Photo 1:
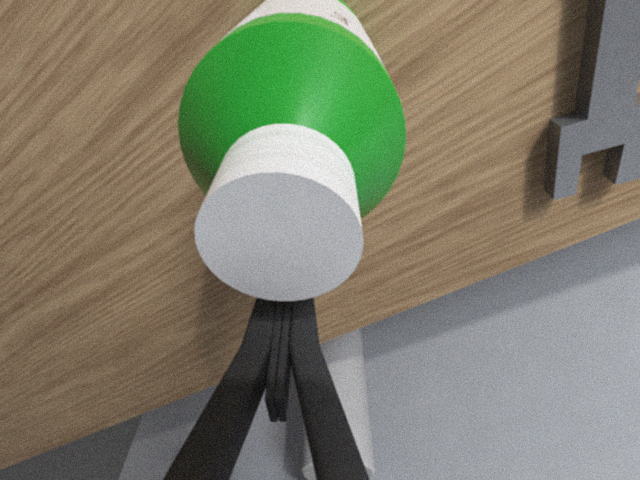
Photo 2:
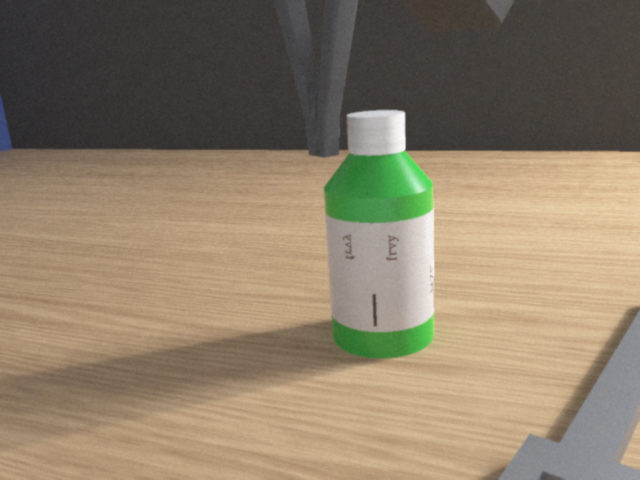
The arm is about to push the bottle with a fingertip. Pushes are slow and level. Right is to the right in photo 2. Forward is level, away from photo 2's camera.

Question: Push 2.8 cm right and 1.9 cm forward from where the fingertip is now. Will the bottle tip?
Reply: Yes.
